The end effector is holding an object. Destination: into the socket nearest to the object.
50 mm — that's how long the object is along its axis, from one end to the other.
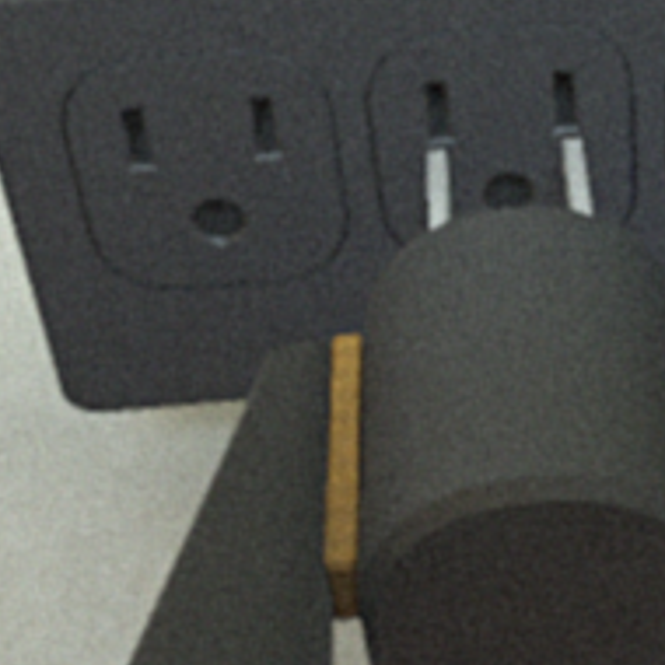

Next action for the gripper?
It's lined up and straight, so slide it straight in.
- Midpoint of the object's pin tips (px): [510, 213]
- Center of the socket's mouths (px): [504, 149]
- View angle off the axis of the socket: 35°
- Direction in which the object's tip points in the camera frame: [-0.07, -0.55, 0.83]
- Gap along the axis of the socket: 11 mm
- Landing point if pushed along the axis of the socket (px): [504, 149]
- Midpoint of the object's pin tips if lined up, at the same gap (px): [510, 213]
